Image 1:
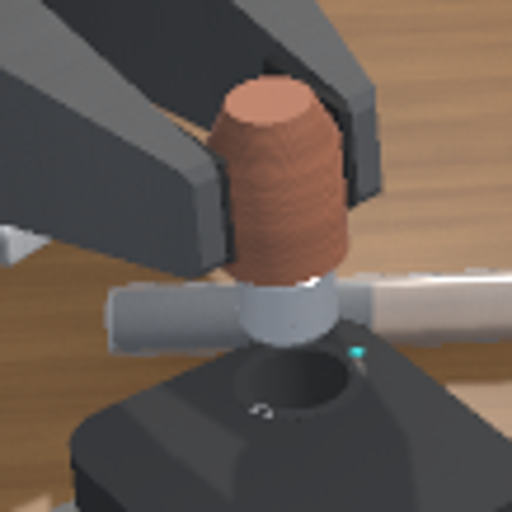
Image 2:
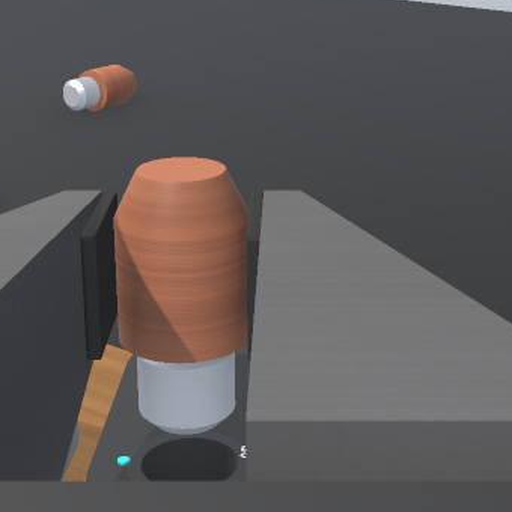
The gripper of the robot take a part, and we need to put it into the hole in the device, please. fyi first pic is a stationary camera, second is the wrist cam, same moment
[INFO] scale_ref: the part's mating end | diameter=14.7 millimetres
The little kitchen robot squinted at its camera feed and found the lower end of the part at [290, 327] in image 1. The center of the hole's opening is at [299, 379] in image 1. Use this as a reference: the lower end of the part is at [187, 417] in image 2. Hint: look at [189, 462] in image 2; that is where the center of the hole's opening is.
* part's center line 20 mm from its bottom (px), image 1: [279, 214]
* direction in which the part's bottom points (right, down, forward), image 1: [0.06, 0.90, 0.43]
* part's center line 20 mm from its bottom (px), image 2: [184, 296]
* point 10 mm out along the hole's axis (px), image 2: [188, 405]
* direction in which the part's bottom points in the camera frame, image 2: [0.00, 0.96, 0.29]
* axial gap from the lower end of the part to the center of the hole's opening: 8.7 mm
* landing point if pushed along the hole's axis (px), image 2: [189, 467]
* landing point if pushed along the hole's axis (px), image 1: [294, 375]

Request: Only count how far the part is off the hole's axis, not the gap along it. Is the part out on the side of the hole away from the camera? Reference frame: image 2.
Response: No

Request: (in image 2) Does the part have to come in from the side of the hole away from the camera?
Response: No

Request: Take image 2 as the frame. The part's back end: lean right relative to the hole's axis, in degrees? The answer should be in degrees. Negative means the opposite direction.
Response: 0

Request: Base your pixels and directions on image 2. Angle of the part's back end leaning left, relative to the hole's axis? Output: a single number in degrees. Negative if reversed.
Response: 0

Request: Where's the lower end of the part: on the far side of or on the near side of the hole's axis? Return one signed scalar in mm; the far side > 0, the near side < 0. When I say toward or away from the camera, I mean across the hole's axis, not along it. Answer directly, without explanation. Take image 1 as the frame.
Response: 1.1

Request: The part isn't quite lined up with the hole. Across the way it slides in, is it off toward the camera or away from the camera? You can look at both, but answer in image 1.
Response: away
